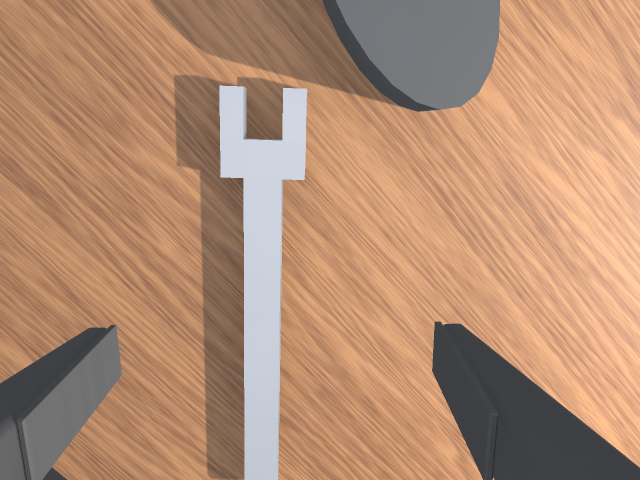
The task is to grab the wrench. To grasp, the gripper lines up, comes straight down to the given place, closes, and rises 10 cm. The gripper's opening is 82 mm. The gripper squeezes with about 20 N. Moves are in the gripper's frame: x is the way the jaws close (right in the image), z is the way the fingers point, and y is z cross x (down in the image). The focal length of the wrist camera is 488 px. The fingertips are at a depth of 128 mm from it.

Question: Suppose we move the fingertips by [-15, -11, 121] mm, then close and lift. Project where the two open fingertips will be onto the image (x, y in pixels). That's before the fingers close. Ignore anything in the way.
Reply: [182, 219] and [347, 218]

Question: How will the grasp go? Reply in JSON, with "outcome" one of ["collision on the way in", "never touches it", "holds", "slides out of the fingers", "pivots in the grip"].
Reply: {"outcome": "never touches it"}

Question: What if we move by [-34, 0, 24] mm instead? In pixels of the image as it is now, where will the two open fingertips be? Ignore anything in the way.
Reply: [38, 315] and [304, 313]

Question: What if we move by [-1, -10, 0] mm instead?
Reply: [112, 315] and [431, 312]

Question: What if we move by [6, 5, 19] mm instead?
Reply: [166, 336] and [437, 333]

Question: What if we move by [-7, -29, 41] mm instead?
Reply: [138, 212] and [386, 209]
